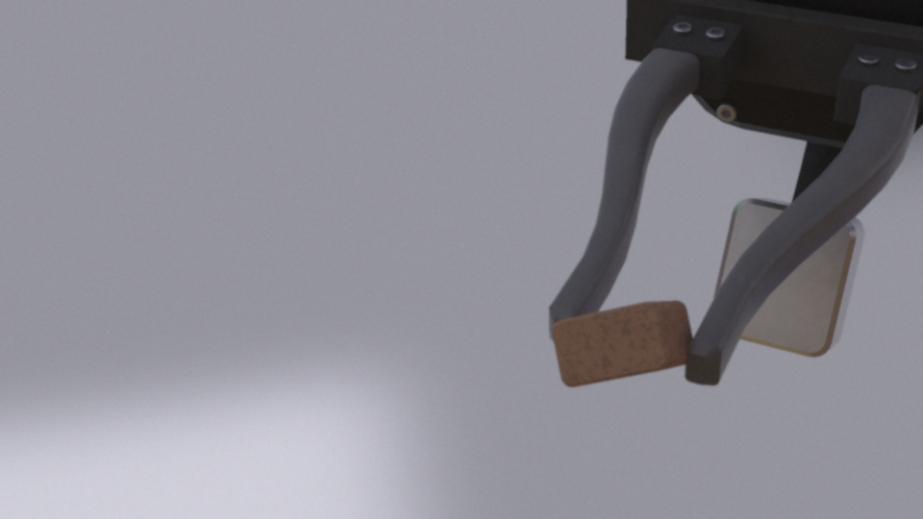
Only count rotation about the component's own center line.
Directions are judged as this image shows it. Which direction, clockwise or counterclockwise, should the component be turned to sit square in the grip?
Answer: Clockwise
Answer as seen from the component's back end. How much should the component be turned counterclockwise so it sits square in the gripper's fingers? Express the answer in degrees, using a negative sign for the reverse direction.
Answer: 25
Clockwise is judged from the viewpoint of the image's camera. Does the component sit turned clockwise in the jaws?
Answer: No
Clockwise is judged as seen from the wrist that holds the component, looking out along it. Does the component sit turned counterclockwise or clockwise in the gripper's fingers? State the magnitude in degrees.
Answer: Clockwise, 25°
